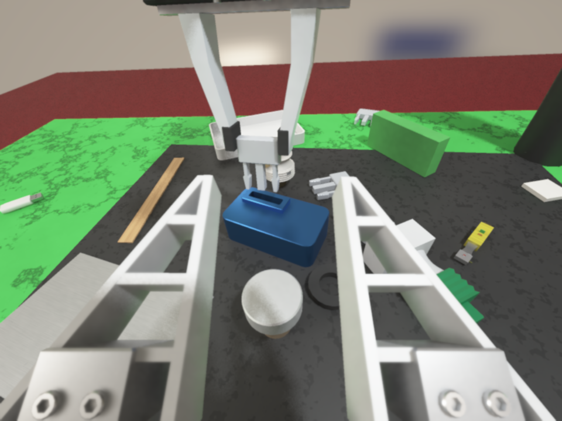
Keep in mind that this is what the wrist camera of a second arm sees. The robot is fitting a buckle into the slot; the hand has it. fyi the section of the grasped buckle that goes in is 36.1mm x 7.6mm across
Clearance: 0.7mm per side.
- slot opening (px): [265, 197]
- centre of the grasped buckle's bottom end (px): [262, 188]
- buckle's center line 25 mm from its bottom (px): [260, 165]
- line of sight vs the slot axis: 50 degrees
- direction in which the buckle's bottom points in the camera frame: [0.03, 0.83, 0.56]
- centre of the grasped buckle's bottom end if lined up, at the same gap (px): [264, 189]
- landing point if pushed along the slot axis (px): [263, 197]
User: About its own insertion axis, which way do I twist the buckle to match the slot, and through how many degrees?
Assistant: Clockwise, through 13 degrees.
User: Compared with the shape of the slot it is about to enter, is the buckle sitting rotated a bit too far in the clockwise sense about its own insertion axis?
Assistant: No
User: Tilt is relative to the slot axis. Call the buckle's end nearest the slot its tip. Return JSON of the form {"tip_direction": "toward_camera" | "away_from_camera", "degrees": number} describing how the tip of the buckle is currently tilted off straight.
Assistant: {"tip_direction": "toward_camera", "degrees": 9}
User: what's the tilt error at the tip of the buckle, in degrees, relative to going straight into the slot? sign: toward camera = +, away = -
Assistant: +9°
